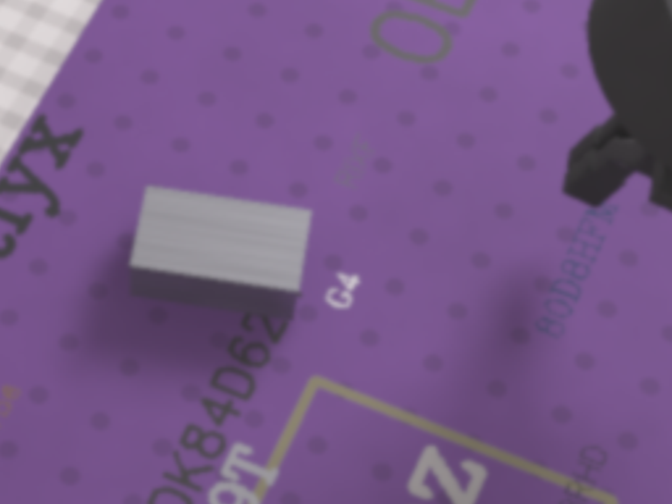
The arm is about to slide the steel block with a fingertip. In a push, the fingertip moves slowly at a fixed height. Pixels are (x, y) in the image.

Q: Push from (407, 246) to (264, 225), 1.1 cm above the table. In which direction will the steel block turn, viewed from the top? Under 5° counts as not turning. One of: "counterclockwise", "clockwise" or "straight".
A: counterclockwise
